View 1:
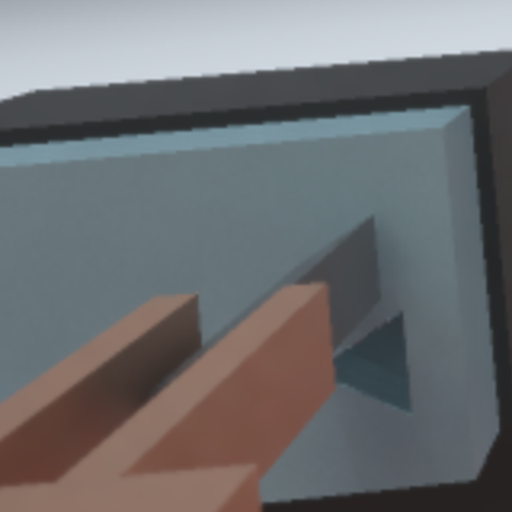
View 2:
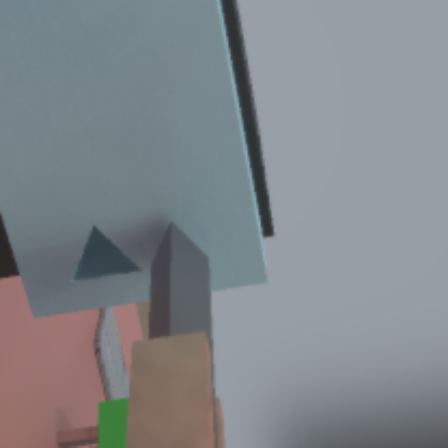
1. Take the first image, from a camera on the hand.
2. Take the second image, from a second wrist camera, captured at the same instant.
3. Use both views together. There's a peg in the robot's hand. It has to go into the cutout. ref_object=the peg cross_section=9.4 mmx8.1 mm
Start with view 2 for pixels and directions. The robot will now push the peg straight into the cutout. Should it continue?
No. Shift the peg 11.8 mm to the left and 4.1 mm away from the viewer. Then push it straight in.
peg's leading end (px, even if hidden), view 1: (352, 258)
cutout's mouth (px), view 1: (375, 366)
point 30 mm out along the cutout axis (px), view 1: (294, 470)
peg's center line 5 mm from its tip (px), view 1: (340, 269)
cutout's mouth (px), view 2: (102, 259)
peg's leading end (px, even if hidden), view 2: (177, 246)
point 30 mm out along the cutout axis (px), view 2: (88, 387)
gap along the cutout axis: 1.3 mm
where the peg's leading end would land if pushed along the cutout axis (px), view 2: (177, 242)
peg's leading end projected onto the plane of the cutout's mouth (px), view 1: (355, 255)
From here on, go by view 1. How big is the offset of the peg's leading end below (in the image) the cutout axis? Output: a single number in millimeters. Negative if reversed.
-12.3
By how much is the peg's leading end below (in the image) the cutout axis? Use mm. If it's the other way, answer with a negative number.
-12.3
